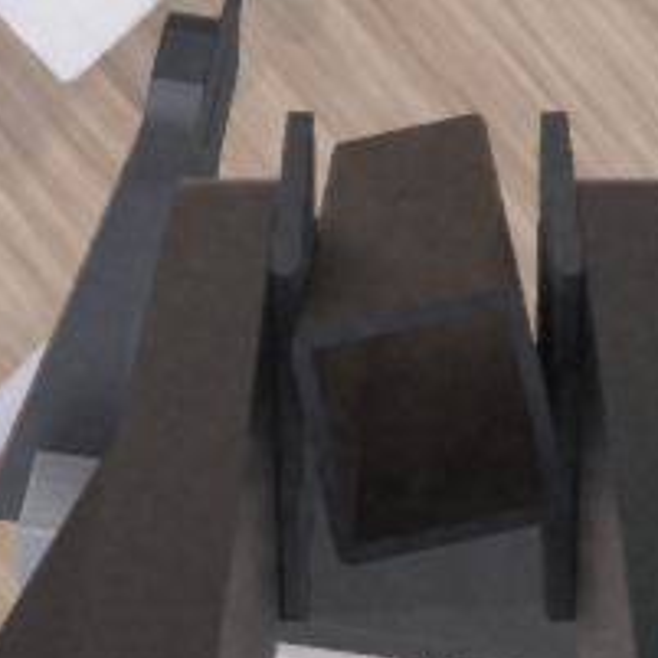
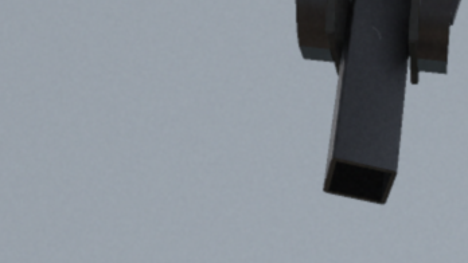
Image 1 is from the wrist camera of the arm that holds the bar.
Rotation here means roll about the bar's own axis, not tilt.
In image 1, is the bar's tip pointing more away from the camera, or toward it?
away
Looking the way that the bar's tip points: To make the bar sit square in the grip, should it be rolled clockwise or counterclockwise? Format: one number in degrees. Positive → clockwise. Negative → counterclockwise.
12.3
